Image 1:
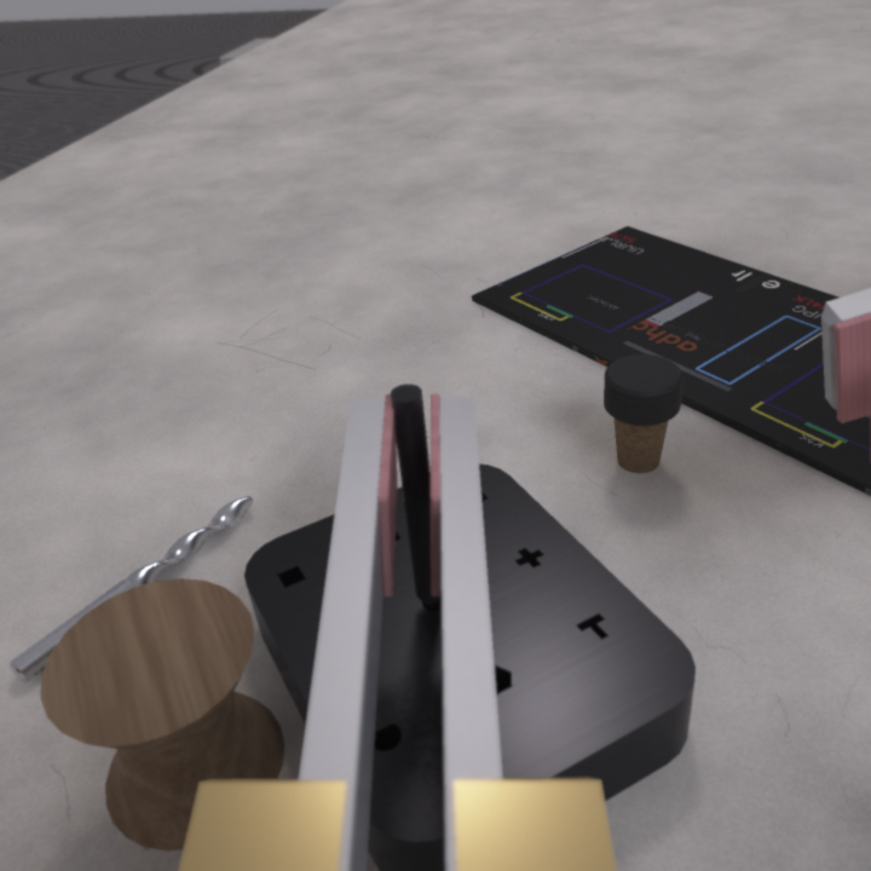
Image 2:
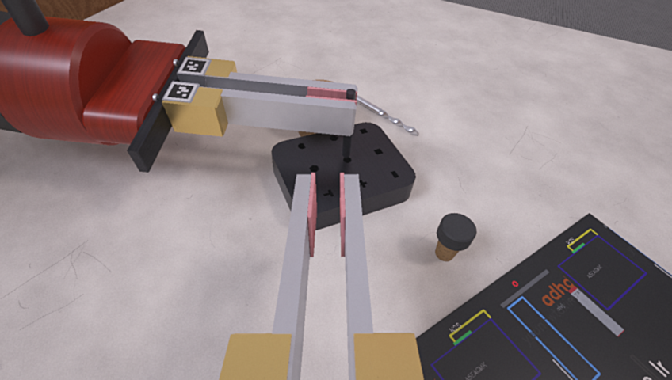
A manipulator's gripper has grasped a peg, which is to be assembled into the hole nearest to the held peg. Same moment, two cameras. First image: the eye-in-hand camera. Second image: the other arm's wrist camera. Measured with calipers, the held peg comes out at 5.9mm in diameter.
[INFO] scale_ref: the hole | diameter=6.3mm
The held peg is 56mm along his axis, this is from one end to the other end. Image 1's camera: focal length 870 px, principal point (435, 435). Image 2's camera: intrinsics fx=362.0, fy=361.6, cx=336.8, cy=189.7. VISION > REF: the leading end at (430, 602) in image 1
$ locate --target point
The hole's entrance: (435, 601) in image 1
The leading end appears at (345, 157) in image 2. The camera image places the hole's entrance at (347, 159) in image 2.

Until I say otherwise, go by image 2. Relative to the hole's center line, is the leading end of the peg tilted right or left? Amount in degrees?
1° right
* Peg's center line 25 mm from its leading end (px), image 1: (420, 519)
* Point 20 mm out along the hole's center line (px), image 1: (427, 534)
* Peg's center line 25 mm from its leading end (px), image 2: (347, 131)
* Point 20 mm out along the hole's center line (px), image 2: (349, 138)
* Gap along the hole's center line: 1 mm
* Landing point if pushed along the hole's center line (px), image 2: (345, 158)
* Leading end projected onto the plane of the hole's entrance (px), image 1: (430, 605)
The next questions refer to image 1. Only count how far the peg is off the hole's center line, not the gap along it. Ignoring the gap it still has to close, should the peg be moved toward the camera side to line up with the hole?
No
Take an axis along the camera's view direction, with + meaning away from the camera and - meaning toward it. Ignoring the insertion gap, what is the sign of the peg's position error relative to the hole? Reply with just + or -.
-
